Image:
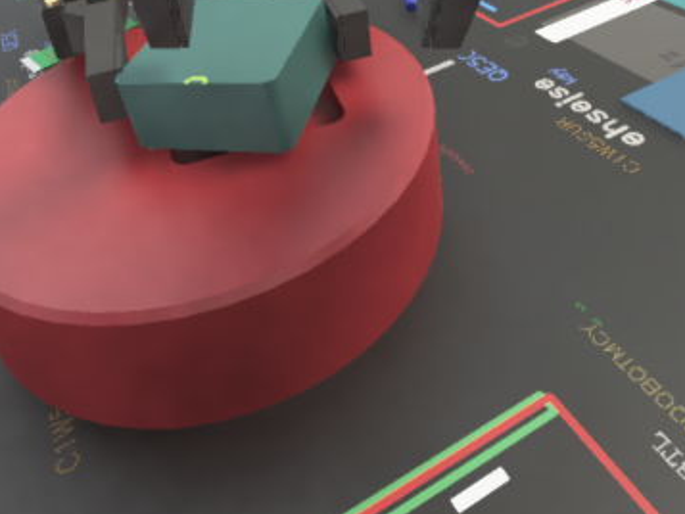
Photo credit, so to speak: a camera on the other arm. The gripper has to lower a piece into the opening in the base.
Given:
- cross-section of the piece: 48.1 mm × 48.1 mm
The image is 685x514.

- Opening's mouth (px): (247, 96)
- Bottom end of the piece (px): (242, 98)
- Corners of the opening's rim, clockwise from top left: (161, 77), (305, 39), (349, 118), (172, 168)
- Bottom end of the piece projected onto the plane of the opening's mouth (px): (243, 104)

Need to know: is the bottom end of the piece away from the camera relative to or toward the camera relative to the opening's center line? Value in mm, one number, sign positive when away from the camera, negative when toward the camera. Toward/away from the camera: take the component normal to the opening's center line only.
-4

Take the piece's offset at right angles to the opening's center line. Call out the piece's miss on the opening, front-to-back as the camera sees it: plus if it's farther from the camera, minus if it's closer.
-4 mm

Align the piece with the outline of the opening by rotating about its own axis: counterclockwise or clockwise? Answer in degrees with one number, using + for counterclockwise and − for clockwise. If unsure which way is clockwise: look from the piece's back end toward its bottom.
32

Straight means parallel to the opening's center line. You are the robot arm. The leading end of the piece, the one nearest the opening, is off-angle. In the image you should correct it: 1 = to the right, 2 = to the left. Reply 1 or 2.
2

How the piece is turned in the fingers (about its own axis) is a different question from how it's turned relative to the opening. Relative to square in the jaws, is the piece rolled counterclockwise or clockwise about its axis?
Clockwise

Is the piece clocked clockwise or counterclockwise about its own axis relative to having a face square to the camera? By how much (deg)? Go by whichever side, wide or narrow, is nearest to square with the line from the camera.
31° clockwise
